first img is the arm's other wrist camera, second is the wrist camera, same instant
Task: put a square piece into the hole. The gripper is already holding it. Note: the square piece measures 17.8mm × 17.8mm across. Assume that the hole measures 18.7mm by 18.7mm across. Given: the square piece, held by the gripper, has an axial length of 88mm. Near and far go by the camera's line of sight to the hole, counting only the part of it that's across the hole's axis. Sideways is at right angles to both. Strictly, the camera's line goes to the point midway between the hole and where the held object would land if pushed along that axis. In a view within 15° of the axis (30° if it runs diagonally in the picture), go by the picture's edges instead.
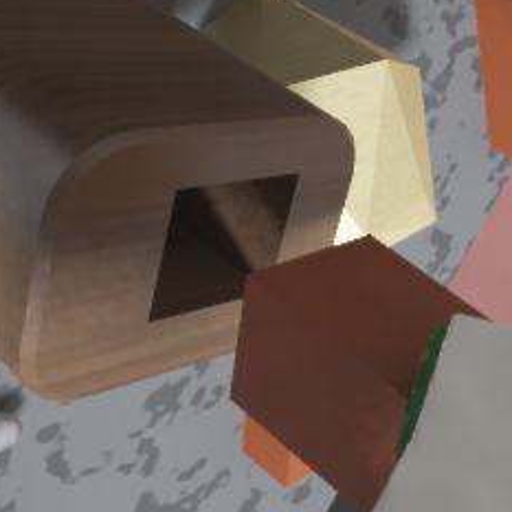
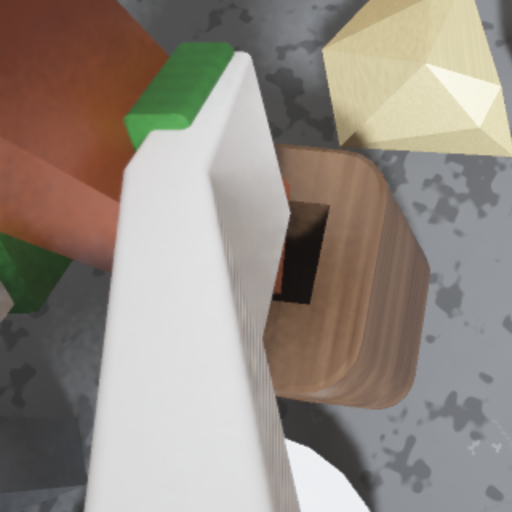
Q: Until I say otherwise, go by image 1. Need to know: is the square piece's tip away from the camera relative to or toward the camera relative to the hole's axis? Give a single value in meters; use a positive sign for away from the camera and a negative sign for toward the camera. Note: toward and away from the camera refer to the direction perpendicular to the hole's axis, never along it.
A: -0.002
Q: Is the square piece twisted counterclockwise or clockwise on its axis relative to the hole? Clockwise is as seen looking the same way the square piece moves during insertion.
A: counterclockwise
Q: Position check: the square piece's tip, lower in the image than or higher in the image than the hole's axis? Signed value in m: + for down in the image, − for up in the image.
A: +0.001
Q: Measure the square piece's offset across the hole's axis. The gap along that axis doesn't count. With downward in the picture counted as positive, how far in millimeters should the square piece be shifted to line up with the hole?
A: -1 mm
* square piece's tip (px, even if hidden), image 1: [297, 311]
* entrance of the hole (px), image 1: [226, 245]
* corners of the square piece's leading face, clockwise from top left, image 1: [247, 274], [361, 236], [339, 342], [230, 388]
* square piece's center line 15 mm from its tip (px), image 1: [383, 378]
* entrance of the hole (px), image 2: [270, 248]
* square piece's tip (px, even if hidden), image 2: [231, 239]
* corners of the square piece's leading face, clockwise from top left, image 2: [187, 191], [287, 190], [277, 289], [173, 290]
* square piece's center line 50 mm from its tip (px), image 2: [51, 121]
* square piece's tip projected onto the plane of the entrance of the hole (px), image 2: [264, 262]
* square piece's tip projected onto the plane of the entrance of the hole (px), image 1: [209, 245]
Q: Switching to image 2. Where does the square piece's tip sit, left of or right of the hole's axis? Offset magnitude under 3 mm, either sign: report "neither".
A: neither
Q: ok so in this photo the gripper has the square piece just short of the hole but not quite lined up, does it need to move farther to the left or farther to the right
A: farther to the right
